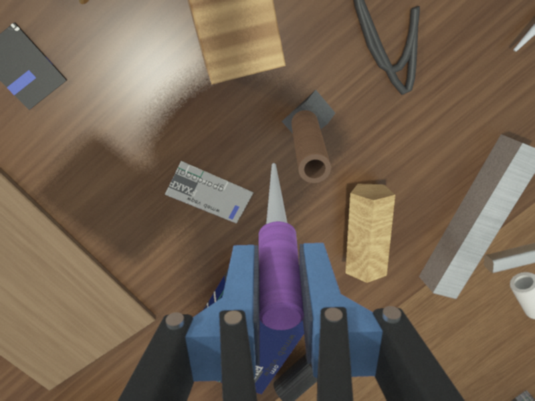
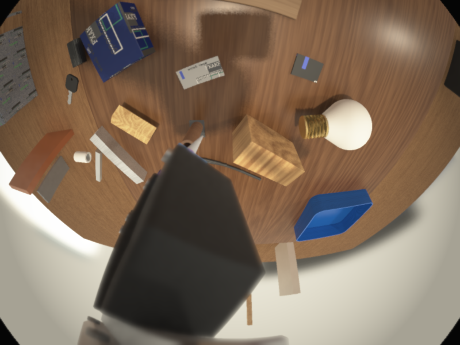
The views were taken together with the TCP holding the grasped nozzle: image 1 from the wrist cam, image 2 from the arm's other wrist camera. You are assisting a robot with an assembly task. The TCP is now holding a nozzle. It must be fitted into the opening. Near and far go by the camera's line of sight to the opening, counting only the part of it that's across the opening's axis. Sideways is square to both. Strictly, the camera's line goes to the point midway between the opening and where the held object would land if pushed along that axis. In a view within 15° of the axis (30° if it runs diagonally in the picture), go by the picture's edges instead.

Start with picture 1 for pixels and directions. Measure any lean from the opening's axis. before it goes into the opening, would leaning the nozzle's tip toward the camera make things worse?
yes

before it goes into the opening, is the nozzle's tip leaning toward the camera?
yes

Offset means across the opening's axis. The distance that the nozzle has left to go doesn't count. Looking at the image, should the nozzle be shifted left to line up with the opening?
No

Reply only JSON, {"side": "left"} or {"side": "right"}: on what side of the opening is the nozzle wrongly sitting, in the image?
{"side": "left"}

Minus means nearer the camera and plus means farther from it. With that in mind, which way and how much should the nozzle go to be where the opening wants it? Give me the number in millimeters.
+6 mm

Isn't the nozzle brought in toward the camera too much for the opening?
Yes
